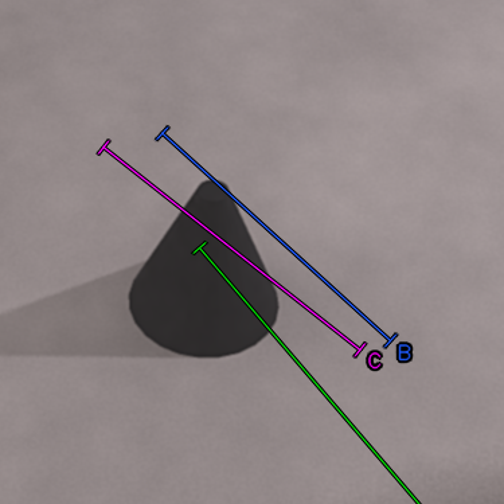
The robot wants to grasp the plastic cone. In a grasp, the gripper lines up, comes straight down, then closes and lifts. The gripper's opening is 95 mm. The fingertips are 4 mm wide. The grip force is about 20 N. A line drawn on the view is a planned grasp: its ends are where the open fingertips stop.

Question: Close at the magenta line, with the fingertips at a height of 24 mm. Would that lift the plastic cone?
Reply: Yes
